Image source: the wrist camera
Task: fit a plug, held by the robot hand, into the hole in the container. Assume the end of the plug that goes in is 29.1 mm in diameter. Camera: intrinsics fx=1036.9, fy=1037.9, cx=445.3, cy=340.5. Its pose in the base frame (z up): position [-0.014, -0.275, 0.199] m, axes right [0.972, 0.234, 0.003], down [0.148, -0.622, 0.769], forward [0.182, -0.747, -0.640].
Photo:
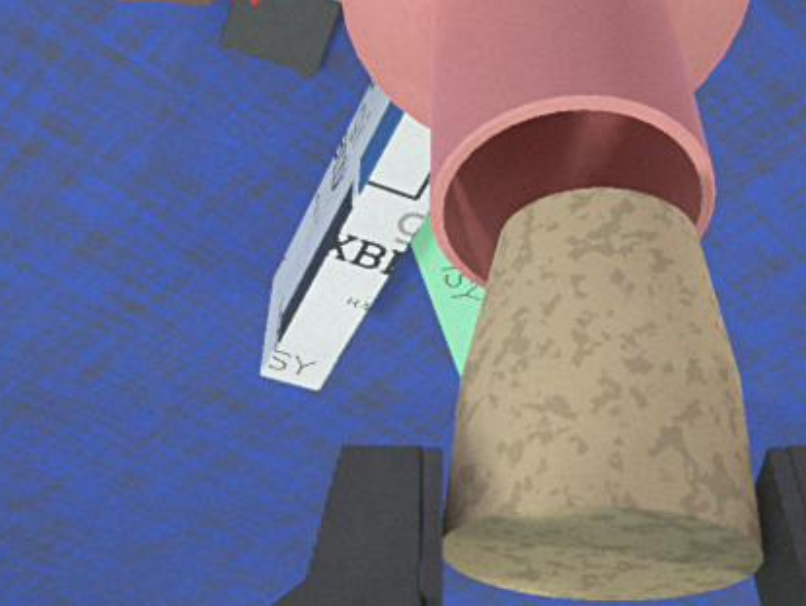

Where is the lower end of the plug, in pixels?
[597, 247]
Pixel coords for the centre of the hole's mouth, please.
[571, 213]
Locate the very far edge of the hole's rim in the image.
[582, 298]
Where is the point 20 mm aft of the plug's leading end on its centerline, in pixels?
[597, 408]
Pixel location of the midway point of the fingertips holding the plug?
[597, 485]
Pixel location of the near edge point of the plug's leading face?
[588, 188]
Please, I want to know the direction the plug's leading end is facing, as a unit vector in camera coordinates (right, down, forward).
[0.07, -0.88, 0.47]
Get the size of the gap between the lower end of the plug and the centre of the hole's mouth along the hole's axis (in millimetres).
4
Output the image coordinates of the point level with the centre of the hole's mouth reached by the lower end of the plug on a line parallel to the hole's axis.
[593, 221]
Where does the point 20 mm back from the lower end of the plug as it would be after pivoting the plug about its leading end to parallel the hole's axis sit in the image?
[615, 388]
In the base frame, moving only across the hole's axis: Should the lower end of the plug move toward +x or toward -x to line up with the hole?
-x
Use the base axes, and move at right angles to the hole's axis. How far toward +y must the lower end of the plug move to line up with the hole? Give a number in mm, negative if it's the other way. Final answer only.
1
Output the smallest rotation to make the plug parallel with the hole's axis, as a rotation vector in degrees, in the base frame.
[-12, 1, 0]
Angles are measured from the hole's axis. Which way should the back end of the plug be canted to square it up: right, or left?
It should be canted right.
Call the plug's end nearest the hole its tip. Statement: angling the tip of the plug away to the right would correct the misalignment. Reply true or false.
false
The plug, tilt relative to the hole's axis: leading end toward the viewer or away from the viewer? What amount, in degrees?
11° toward
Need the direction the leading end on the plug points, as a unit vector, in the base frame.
[0.02, 0.21, -0.98]
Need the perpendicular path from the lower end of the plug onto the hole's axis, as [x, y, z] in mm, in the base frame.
[-2.9, 0.5, 0.0]
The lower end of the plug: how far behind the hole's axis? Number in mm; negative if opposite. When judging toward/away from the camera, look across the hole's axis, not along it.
2
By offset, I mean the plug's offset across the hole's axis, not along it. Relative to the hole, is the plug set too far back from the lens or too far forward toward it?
Too far back from the lens, 2 mm.
